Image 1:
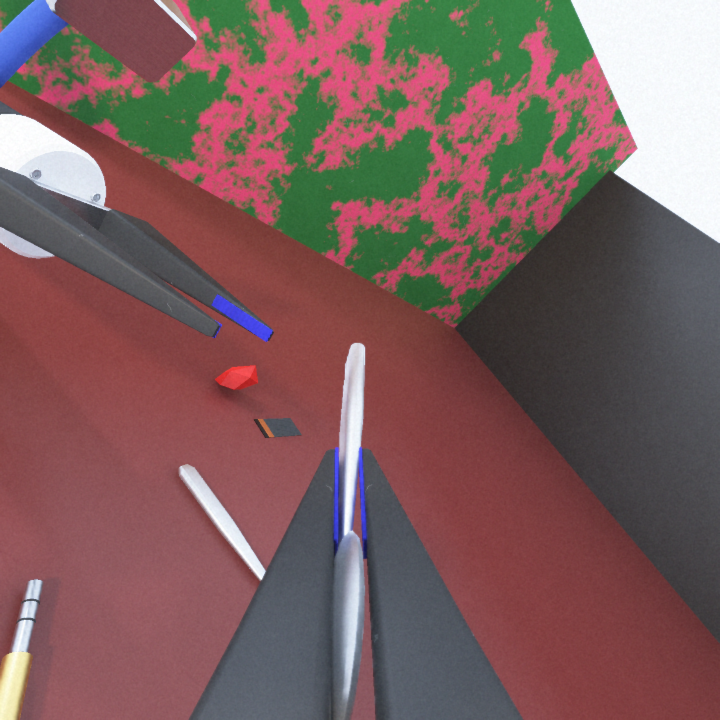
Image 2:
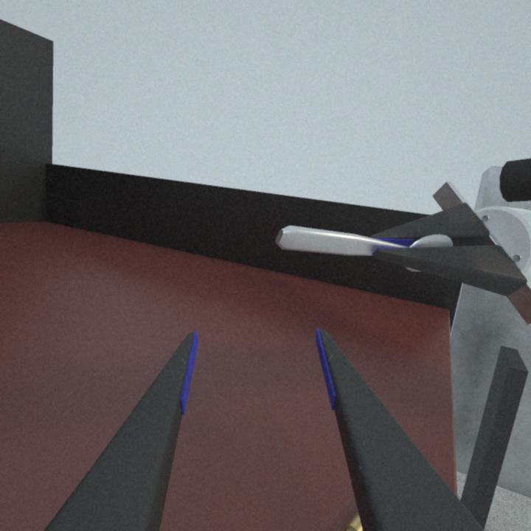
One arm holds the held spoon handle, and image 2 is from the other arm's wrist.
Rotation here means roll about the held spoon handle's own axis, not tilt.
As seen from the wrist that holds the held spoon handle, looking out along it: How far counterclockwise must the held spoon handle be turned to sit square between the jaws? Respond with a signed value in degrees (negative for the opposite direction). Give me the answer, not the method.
15
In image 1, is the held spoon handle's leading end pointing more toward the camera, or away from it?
away
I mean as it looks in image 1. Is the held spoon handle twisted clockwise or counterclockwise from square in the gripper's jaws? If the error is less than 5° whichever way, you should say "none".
clockwise
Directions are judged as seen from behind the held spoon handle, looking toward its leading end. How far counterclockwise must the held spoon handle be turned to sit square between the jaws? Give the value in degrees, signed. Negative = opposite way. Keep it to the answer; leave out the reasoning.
15
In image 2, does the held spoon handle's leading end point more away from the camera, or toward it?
toward
